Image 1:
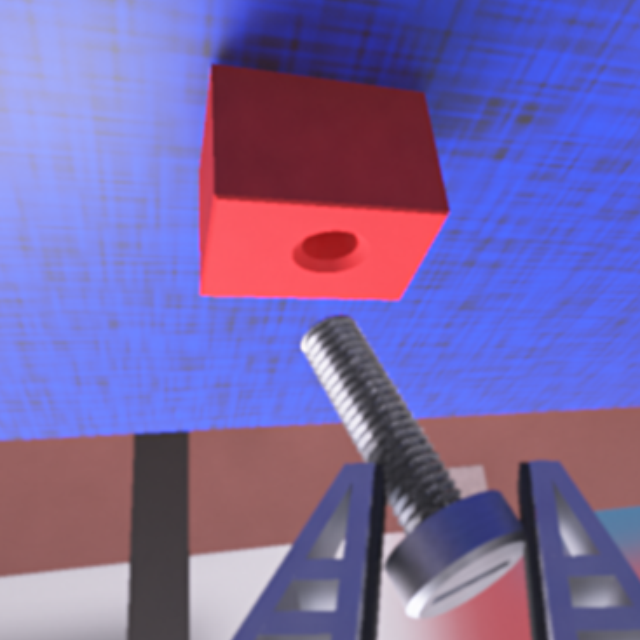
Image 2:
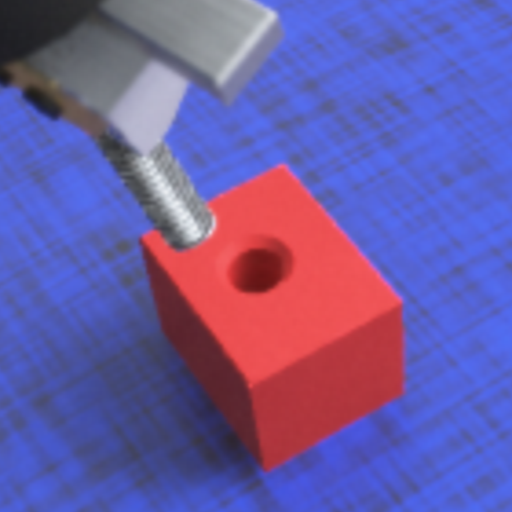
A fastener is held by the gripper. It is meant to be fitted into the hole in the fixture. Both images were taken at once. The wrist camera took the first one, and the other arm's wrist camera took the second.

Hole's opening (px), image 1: x=331, y=252
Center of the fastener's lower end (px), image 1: x=328, y=333
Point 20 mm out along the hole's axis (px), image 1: x=341, y=342
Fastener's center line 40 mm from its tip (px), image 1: x=451, y=543
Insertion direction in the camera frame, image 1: [-0.18, -0.85, 0.49]
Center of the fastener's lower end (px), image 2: x=192, y=232
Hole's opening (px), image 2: x=254, y=264
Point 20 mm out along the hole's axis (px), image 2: x=244, y=197
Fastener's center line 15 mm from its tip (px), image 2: x=151, y=173
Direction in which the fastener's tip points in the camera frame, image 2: [0.35, 0.51, 0.79]
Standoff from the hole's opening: 25.3 mm
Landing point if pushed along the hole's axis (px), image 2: x=209, y=317
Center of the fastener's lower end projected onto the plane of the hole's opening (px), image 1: x=315, y=210

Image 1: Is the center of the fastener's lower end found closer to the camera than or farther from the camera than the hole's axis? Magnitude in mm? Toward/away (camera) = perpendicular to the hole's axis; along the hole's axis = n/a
Closer, 14.7 mm

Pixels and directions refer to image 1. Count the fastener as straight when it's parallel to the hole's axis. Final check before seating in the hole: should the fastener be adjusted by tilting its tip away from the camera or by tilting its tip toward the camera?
It should be adjusted by tilting its tip 9° toward the camera.

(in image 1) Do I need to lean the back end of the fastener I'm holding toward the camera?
No.

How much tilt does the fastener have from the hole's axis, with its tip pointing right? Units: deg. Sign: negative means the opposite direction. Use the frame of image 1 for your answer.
-20

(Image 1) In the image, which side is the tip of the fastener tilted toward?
Left
